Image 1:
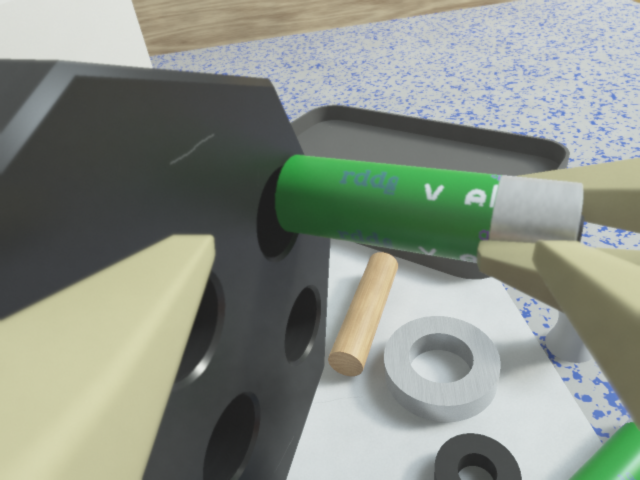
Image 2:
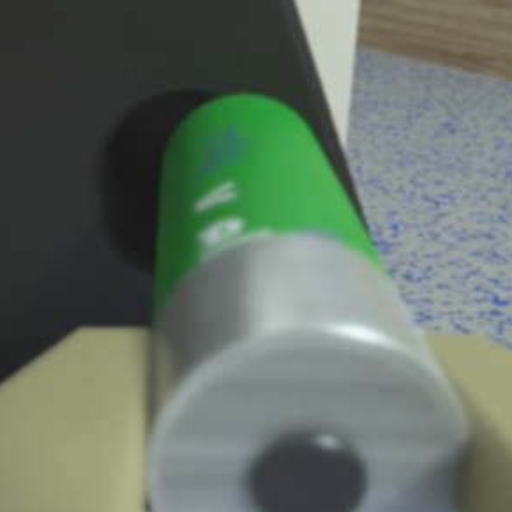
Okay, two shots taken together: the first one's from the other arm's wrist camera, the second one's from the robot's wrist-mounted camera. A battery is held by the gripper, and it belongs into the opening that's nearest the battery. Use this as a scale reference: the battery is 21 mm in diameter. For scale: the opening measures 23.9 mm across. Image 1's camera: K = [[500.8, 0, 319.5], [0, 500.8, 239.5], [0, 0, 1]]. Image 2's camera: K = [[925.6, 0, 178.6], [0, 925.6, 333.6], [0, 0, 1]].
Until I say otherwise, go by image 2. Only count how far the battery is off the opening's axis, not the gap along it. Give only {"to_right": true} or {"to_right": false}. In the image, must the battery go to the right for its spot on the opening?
{"to_right": false}

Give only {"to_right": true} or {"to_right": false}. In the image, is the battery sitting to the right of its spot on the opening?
{"to_right": true}

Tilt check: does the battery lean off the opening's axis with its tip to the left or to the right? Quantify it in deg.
0 deg

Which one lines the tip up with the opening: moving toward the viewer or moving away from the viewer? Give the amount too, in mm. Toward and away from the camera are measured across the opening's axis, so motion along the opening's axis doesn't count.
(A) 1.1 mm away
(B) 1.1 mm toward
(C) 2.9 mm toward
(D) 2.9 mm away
A
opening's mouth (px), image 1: (282, 214)
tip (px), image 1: (293, 193)
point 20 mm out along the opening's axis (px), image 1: (351, 225)
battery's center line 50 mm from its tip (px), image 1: (481, 218)
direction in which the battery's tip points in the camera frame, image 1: [-0.91, -0.15, 0.39]
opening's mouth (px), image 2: (186, 189)
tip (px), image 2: (241, 174)
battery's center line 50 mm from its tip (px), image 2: (277, 340)
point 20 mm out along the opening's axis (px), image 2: (187, 240)
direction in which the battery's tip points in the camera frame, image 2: [0.00, -0.43, 0.90]
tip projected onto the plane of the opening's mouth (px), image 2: (241, 174)
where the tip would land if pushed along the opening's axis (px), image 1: (292, 193)
